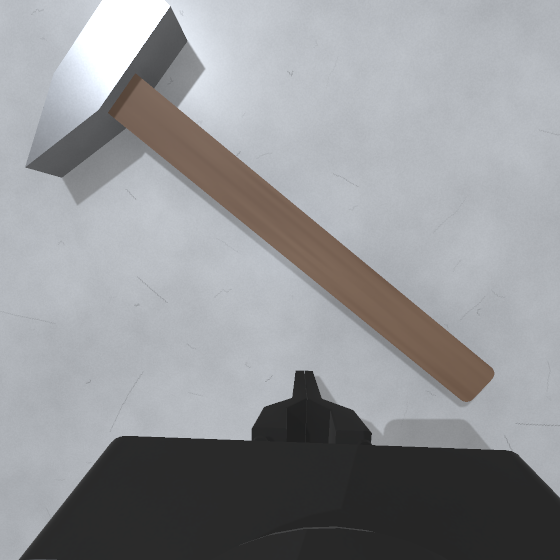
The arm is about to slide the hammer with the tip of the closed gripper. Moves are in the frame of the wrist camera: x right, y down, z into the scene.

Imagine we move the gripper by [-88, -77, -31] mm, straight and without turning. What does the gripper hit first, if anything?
Nothing

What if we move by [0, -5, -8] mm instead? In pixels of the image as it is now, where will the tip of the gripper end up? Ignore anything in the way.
[304, 387]

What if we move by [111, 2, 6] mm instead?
[517, 393]

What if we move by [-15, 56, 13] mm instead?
[272, 487]

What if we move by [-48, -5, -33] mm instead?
[189, 409]

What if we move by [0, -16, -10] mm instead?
[304, 366]
